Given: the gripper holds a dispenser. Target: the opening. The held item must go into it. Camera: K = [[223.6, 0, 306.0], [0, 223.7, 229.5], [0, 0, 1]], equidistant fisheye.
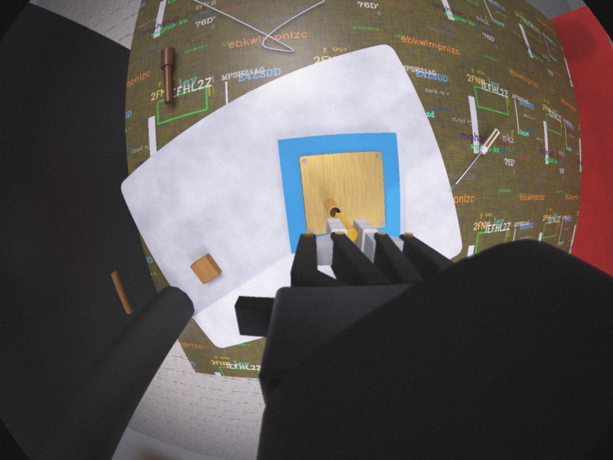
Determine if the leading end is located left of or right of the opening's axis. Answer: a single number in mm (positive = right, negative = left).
0

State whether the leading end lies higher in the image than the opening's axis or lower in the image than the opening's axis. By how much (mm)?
Higher, 1 mm

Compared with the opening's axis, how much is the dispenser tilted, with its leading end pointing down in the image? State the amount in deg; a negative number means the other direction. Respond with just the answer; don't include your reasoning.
0

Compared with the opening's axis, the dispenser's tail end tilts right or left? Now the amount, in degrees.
0 degrees
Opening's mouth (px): (335, 212)
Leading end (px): (336, 213)
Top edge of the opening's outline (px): (335, 207)
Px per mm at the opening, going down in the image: 1.1

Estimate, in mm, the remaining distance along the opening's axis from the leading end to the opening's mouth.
Unclear when looking along the axis: about 0 to 13 mm. A side view would help.
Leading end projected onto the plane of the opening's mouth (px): (335, 211)
